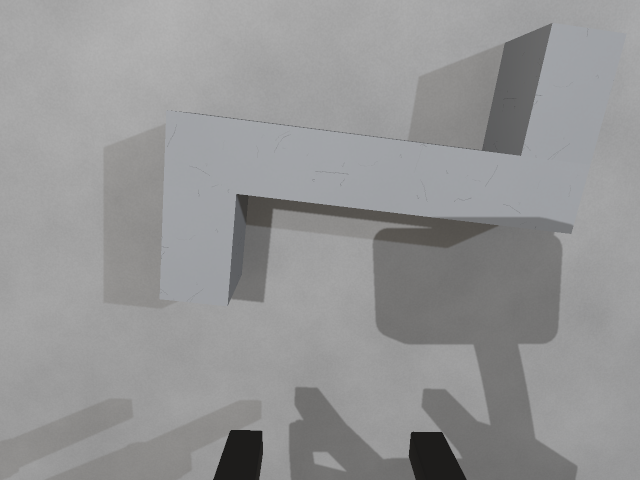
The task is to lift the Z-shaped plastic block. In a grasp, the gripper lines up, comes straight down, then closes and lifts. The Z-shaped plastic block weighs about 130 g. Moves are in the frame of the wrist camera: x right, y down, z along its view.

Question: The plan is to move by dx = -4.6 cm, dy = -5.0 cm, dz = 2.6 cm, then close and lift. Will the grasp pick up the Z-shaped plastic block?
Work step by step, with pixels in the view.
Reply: Open fingertips: (140, 267) and (263, 270)
Their height above the table: 2.0 cm
Way in: clear.
The fingers overlap it by 1.2 cm from their tips.
Width at the pads: 2.2 cm
Once gripped, the pads press on it about 5° from head-on.
Weight: about 130 g
Center of mass: (371, 169), 6.8 cm horizontally from the middle of where it's gripped
The pads can hold that.
Answer: Yes.

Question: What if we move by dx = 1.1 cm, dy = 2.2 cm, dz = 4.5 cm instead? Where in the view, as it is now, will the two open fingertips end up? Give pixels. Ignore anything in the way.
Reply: (304, 445) and (413, 446)
